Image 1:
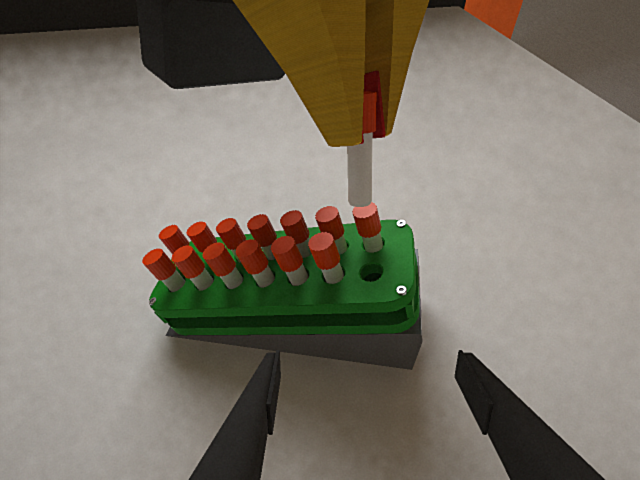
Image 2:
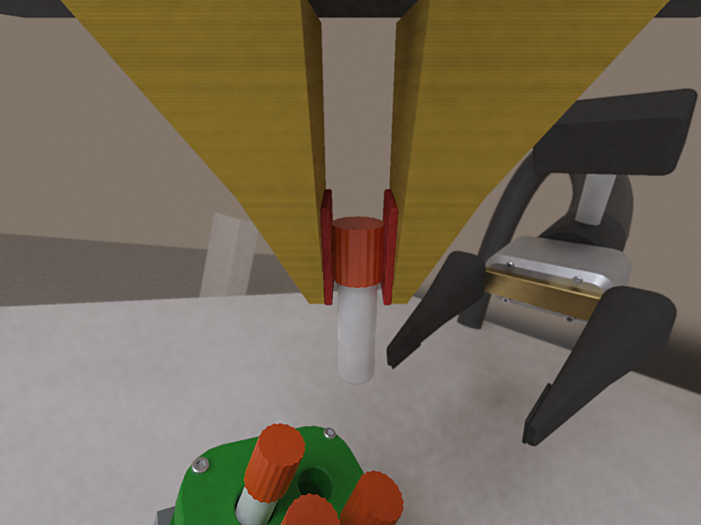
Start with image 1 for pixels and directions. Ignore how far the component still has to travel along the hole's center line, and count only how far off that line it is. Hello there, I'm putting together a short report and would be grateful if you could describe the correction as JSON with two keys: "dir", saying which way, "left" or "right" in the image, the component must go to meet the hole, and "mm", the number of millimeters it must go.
{"dir": "left", "mm": 3.0}
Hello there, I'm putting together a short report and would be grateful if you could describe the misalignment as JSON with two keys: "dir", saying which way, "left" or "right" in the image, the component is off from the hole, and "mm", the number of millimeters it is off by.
{"dir": "right", "mm": 3.0}
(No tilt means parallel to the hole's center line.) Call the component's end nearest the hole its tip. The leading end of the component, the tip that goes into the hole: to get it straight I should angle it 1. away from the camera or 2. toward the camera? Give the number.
1
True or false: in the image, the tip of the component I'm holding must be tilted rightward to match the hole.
True
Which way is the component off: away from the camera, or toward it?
away
